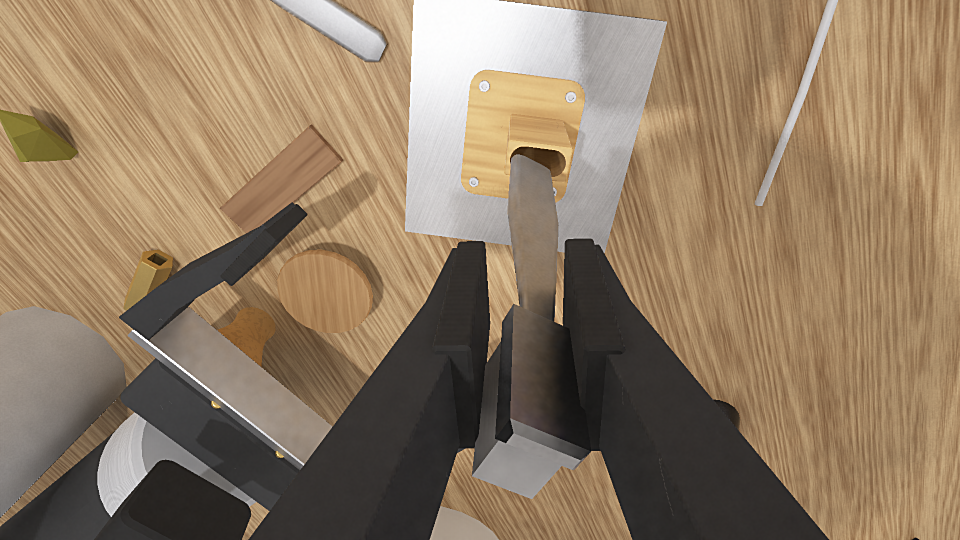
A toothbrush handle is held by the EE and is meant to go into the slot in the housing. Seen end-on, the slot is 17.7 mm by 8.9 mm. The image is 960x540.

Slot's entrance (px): [537, 161]
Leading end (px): [530, 163]
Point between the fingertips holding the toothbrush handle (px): [525, 283]
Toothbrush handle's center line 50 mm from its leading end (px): [533, 233]
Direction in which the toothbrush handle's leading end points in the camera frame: [0.08, -0.49, 0.87]
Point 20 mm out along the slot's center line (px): [540, 183]
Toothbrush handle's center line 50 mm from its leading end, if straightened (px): [534, 232]
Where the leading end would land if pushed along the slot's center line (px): [530, 161]
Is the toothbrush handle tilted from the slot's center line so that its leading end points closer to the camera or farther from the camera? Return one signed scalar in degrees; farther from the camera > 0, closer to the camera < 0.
0
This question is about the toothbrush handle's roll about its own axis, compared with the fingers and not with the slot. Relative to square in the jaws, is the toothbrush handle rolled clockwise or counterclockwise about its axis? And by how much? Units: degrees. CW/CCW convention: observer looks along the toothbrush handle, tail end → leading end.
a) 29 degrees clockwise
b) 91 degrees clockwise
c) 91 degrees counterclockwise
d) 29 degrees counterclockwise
a
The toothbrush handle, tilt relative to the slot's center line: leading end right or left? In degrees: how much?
0 degrees
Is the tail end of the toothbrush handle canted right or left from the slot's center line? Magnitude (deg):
0 degrees
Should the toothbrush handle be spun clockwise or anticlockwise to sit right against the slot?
anticlockwise
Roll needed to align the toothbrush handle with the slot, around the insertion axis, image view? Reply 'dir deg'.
ccw 19
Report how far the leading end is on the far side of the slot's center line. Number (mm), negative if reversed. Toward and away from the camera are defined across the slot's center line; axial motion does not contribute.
-1
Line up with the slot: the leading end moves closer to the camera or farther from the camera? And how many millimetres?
Farther, 1 mm
